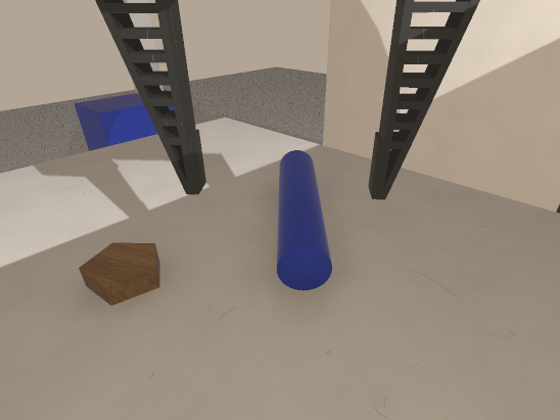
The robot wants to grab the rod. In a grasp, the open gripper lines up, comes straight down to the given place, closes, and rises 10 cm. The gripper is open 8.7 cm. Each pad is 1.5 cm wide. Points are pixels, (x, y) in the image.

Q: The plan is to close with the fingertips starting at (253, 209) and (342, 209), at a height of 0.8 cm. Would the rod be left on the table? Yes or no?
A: No
